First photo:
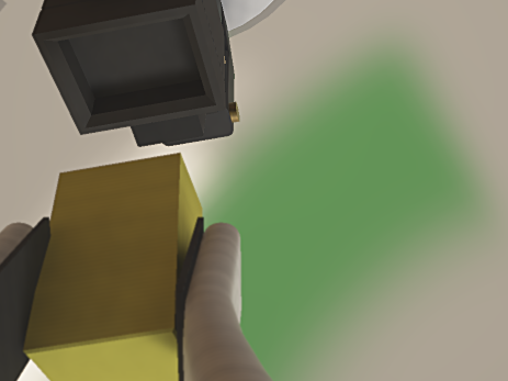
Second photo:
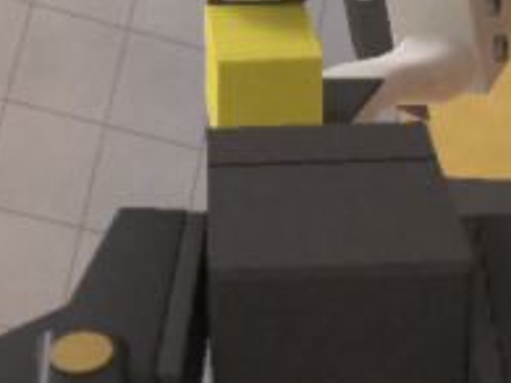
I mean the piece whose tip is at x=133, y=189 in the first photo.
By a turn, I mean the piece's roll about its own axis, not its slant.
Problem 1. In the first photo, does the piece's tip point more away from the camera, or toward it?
Away
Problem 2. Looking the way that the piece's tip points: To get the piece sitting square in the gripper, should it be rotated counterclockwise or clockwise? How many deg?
Clockwise, 10 degrees
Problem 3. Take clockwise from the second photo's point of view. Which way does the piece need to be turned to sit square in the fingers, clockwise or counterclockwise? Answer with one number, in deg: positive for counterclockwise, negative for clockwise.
10
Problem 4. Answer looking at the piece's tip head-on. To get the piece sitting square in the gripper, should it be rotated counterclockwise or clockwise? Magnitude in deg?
Counterclockwise, 10 degrees
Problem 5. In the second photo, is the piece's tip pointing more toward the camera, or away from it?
Toward
